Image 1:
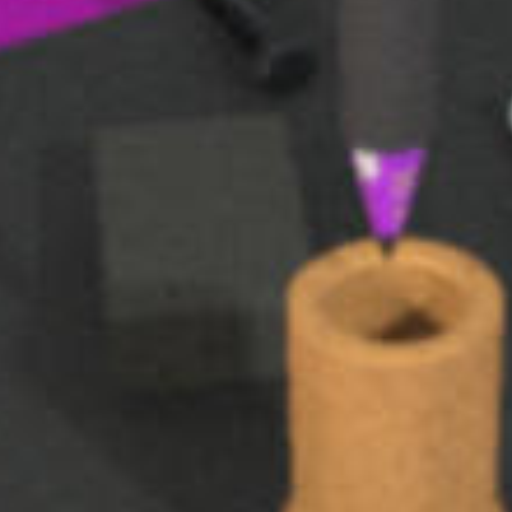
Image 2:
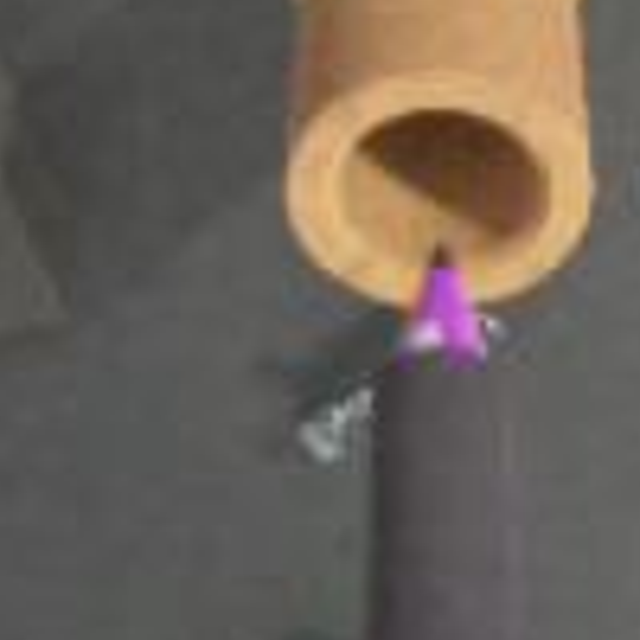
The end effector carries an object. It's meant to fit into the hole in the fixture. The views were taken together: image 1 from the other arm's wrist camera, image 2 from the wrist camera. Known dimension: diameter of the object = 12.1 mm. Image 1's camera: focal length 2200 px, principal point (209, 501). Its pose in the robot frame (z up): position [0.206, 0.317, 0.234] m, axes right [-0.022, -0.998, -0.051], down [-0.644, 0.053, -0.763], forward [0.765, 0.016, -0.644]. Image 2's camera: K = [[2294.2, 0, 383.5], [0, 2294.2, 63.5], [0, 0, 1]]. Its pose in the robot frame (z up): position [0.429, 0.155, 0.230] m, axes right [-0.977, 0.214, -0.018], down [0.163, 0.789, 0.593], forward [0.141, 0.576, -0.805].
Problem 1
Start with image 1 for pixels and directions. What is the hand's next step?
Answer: It's lined up and straight, so slide it straight in.
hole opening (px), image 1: (394, 296)
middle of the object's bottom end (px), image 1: (387, 258)
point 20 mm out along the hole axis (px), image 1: (395, 173)
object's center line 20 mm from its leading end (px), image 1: (388, 131)
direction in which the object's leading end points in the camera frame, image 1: [0.05, 0.76, 0.64]
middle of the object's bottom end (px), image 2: (440, 247)
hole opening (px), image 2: (437, 196)
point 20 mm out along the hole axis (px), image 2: (437, 338)
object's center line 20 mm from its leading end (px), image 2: (440, 396)
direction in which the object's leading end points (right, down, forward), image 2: [0.02, -0.59, 0.80]
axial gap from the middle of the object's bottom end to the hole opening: 6.5 mm
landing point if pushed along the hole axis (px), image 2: (440, 203)
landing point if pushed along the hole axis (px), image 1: (387, 297)
